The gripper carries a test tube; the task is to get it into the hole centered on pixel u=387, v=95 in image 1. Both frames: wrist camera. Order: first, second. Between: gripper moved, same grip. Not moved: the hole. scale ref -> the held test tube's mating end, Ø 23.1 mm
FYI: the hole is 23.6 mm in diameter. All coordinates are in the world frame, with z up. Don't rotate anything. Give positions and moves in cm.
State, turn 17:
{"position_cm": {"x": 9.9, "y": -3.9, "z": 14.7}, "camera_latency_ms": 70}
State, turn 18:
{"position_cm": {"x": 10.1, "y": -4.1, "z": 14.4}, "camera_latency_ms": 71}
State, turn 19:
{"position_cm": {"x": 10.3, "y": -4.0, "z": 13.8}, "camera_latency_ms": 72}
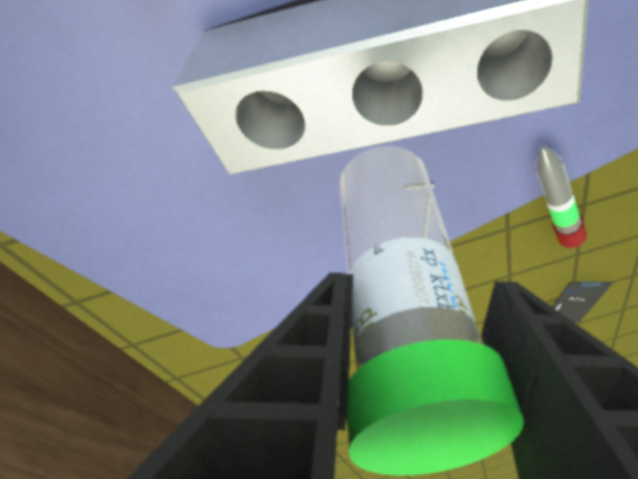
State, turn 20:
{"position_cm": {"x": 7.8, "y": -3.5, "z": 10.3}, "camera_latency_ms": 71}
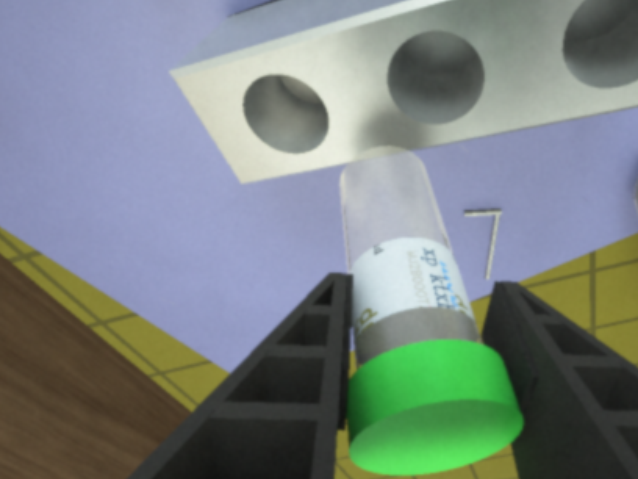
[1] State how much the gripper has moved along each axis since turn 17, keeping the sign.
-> {"x": -2.1, "y": 0.4, "z": -4.4}

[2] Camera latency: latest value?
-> 71 ms

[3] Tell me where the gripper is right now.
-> {"x": 7.8, "y": -3.5, "z": 10.3}

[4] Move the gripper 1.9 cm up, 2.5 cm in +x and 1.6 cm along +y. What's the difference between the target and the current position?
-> {"x": 2.5, "y": 1.6, "z": 1.9}
